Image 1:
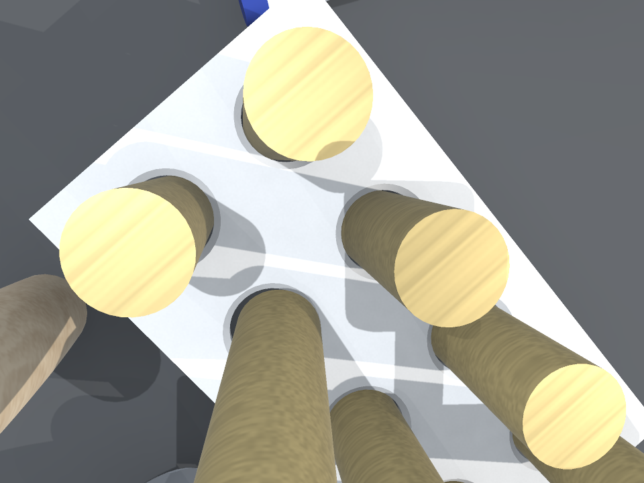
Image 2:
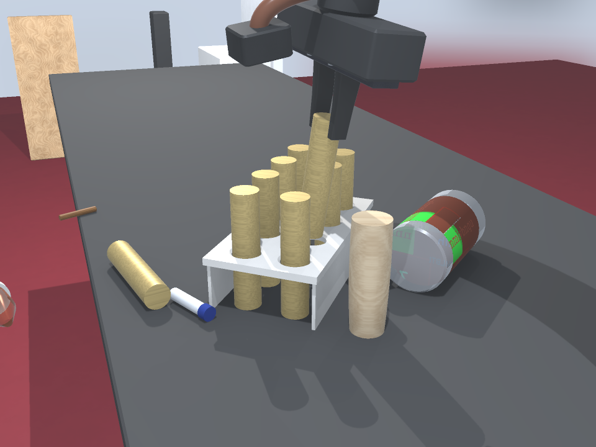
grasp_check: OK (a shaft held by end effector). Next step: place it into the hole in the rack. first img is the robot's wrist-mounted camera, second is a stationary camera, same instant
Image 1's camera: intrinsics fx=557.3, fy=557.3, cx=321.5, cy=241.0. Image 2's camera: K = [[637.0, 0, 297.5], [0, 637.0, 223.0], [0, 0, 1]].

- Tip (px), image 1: (278, 329)
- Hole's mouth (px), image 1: (272, 331)
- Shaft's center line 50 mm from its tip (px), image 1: (271, 427)
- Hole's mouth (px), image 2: (312, 238)
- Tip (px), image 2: (309, 232)
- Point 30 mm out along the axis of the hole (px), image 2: (312, 207)
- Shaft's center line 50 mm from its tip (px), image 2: (317, 181)
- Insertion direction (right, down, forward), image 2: [0.00, 0.92, 0.39]
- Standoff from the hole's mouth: 5.8 mm
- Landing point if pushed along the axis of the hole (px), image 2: (309, 238)
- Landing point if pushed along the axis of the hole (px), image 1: (277, 323)

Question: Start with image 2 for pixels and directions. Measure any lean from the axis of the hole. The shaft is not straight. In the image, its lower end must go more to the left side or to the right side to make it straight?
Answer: right

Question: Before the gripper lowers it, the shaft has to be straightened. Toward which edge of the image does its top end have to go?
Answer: Left

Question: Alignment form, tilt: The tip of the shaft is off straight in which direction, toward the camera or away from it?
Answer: The tip is off straight by 2° away from the camera.

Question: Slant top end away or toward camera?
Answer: away

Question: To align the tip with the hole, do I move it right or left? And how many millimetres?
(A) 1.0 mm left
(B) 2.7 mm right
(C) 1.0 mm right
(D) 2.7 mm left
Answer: B

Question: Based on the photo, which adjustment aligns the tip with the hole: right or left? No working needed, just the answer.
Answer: Right

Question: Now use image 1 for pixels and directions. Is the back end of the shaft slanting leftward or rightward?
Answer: It slants leftward.

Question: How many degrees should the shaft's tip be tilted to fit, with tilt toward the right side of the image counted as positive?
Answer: -6°
